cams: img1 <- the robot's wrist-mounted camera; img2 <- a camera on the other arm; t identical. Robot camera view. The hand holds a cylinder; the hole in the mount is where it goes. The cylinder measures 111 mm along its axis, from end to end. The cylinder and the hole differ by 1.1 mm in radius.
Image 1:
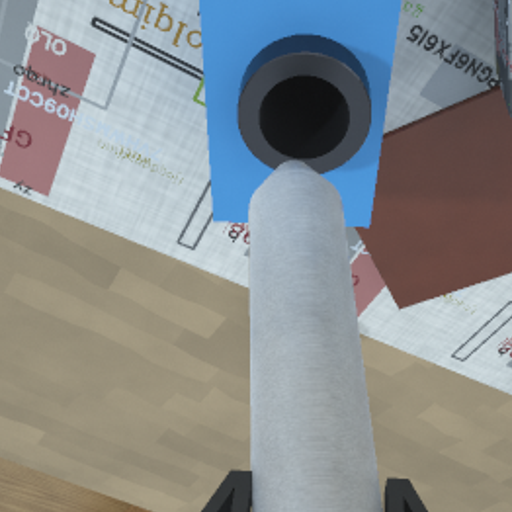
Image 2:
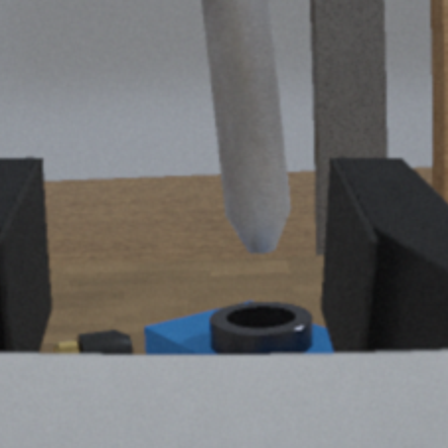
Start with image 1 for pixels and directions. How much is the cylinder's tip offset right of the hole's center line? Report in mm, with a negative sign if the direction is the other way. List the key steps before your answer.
Tip at [293, 176], hole at [304, 119]
Gap along the axis ≈ 25.3 mm
Pushed straight in, it lands at [294, 125]
Its miss has a component of 9.0 px left
Scale that way ≈ 3.43 px/mm
Offset = 9.0 / 3.43 = 2.6 mm
=> -2.6
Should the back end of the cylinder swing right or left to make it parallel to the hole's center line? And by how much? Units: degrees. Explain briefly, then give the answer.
Tip at [293, 176]
50 mm back along its center line: [302, 310]
If it were straight, that would be at [288, 305]
The difference has a component of 14.4 px right
At about 4.37 px/mm, that's 14.4 / 4.37 = 3.3 mm
Its back end leans asin(3.3 / 50) = 4° that way, so its tip points left
=> left, 4°
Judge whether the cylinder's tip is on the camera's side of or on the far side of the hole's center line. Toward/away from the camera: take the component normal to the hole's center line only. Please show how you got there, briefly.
Image 1: tip at [293, 176], hole at [304, 119]
Image 2: tip at [261, 249], hole at [260, 316]
Let g be the gap along the axis, d the offset away from image 1's camera, and s the offset to the right in image 1
s ≈ -2.6 mm
In image 1 it looks 14.5 mm out along the axis: 0.51 g + 0.86 d + 0.01 s = 14.5
In image 2 it looks 24.9 mm out along the axis: 0.95 g + 0.25 d - 0.19 s = 24.9
Solving: g = 25.2 mm, d = 2.0 mm
=> far side
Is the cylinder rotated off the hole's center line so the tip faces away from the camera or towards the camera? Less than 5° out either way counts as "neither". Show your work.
Tip at [293, 176]
50 mm back along its center line: [302, 310]
If it were straight, that would be at [288, 305]
The difference has a component of 4.9 px away from the camera
At about 3.14 px/mm, that's 4.9 / 3.14 = 1.6 mm
Its back end leans asin(1.6 / 50) = 2° that way, so its tip points towards the camera
=> neither
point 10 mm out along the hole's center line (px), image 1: [303, 138]
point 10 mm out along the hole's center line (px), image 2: [260, 291]
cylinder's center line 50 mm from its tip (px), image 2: [248, 116]
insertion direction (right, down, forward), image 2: [0.04, 0.98, 0.18]
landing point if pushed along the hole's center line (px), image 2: [263, 314]
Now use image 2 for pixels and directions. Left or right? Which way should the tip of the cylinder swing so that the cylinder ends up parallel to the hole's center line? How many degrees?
left, 4°
